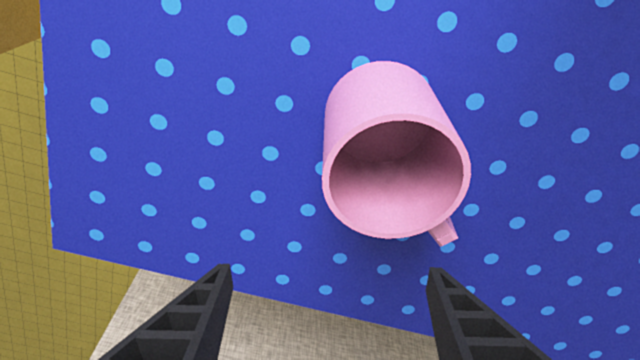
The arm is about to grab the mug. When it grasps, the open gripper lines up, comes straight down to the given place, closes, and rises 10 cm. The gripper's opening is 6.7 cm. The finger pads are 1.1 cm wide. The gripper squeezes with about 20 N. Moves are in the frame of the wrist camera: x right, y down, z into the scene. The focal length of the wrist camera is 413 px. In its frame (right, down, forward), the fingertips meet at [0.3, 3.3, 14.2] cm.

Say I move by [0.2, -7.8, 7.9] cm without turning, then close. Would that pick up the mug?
No.

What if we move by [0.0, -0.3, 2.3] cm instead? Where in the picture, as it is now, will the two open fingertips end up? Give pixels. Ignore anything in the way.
[243, 254] and [412, 257]

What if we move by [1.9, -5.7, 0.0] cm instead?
[288, 111] and [483, 113]

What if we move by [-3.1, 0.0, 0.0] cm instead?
[141, 275] and [335, 279]

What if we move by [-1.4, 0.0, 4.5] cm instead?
[222, 252] and [370, 255]

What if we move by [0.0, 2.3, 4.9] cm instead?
[254, 300] and [399, 303]

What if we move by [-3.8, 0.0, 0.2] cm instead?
[125, 274] and [317, 277]

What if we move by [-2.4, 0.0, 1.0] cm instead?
[172, 269] and [354, 272]

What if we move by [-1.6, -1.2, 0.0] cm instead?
[185, 241] and [380, 244]
